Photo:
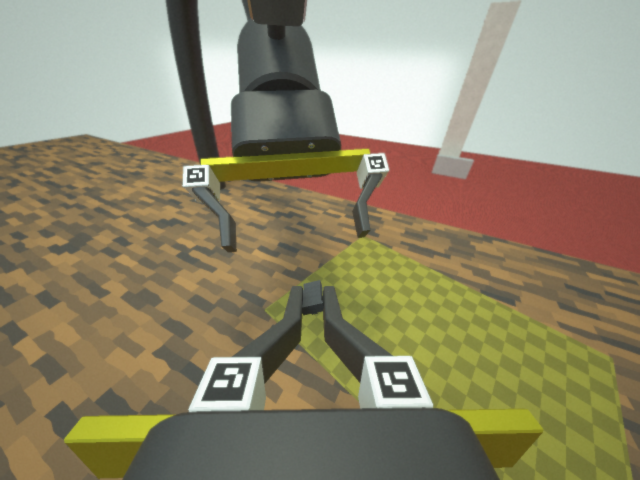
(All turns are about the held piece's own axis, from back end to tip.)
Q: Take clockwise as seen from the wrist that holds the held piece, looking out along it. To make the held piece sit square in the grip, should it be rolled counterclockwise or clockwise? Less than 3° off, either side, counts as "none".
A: Clockwise
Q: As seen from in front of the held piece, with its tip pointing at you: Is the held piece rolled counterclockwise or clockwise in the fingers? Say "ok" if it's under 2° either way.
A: Clockwise
